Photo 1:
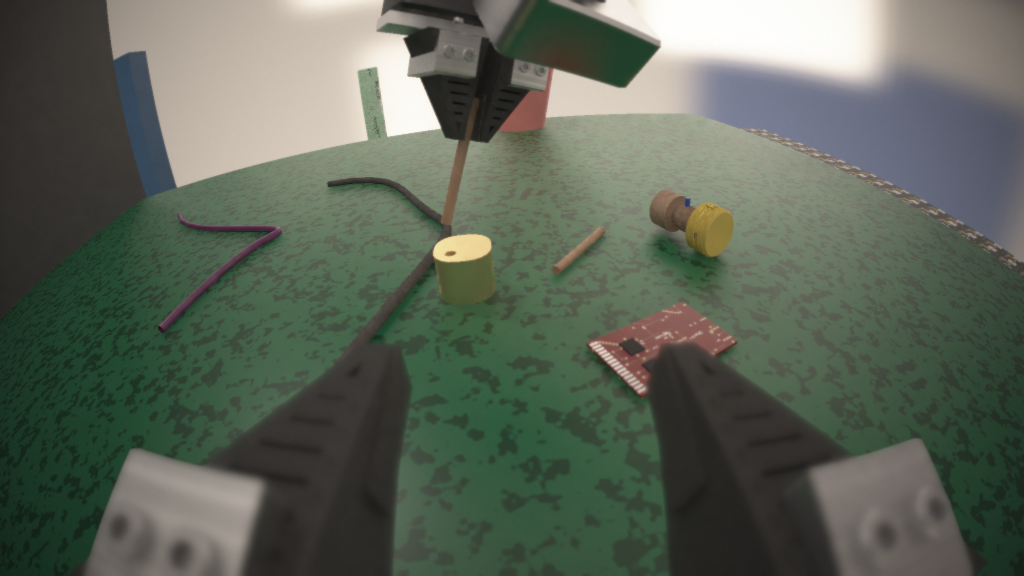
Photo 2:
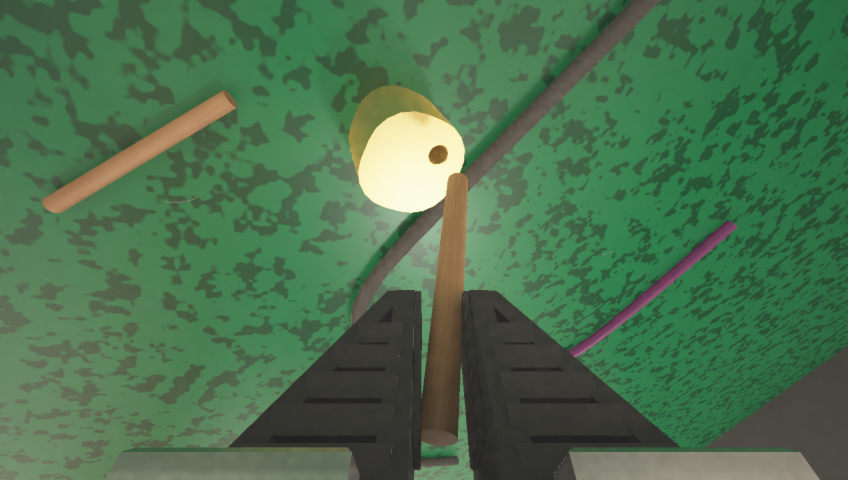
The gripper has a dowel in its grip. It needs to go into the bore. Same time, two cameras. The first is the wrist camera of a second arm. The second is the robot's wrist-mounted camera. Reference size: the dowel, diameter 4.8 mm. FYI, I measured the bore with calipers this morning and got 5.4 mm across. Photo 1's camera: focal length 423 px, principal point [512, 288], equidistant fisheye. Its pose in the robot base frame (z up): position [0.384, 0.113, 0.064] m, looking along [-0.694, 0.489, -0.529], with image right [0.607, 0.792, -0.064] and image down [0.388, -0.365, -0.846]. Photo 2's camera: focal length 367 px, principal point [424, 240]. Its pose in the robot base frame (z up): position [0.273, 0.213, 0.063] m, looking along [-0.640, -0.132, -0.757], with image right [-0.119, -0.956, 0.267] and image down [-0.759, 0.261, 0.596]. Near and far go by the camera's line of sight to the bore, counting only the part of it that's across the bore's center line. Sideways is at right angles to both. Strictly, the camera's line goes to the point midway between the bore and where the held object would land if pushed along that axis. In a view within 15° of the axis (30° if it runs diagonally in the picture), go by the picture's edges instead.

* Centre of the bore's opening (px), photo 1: [450, 253]
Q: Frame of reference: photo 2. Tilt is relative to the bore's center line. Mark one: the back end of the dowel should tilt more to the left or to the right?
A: right
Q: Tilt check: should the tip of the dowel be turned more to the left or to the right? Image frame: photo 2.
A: left
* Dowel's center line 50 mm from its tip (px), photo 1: [470, 112]
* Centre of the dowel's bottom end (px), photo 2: [457, 181]
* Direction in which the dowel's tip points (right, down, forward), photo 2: [0.11, -0.66, 0.74]
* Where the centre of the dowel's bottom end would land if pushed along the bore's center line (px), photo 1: [450, 253]
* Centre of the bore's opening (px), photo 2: [438, 155]
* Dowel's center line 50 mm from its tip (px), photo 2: [441, 385]
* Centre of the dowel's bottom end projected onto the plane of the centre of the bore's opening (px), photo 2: [438, 154]
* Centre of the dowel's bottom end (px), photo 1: [446, 223]
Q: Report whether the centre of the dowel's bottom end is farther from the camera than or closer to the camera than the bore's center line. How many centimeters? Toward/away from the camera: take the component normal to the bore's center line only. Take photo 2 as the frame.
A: Closer, 0.02 cm
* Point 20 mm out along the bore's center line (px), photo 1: [444, 213]
